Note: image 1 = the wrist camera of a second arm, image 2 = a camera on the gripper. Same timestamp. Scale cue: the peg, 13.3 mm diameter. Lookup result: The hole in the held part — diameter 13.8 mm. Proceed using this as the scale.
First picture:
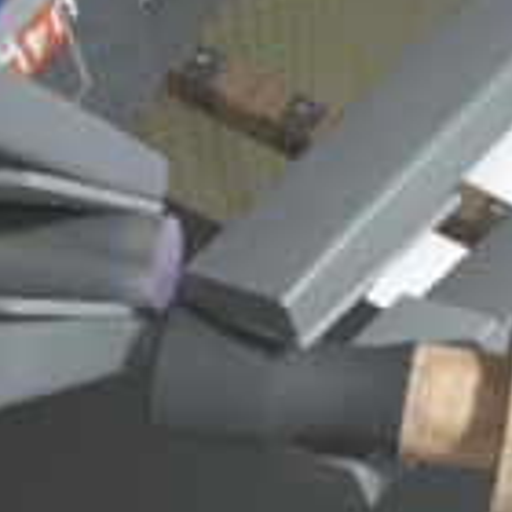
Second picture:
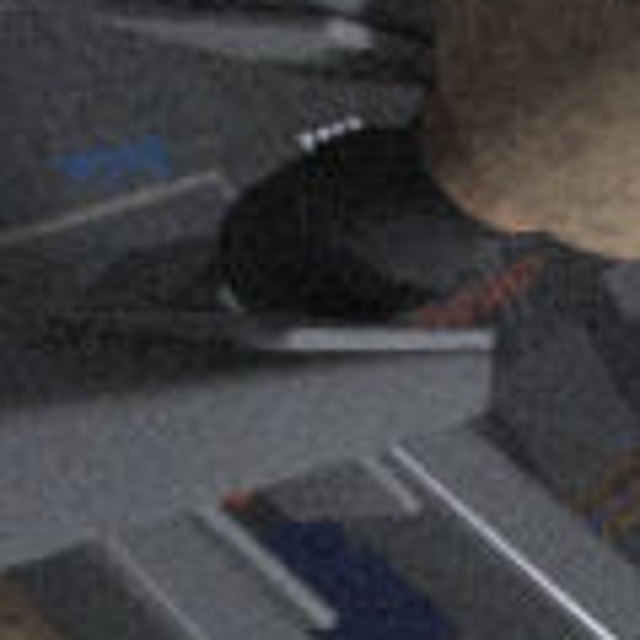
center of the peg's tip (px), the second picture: x=215, y=372
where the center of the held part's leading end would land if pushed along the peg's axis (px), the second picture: x=300, y=265
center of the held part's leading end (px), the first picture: x=167, y=367
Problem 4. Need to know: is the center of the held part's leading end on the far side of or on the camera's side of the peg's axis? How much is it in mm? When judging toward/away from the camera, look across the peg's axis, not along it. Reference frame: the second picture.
13.0 mm to the far side
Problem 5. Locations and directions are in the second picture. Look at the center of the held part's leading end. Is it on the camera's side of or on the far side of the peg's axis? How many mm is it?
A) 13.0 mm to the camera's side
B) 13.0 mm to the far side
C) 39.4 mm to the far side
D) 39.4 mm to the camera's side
B
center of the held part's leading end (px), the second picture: x=309, y=261
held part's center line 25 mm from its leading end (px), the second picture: x=452, y=178
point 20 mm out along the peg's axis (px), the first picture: x=312, y=277
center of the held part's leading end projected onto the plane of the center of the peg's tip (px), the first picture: x=154, y=366
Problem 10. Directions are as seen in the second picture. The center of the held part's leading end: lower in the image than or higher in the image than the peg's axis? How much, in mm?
6.6 mm higher
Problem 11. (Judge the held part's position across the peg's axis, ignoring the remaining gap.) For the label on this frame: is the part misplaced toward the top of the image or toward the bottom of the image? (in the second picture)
Top
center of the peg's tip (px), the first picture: x=167, y=263
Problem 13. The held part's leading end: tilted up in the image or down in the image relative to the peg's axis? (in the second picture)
down
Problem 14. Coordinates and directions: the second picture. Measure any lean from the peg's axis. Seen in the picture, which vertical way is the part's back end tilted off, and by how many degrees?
Up, 4°
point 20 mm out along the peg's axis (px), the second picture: x=331, y=325
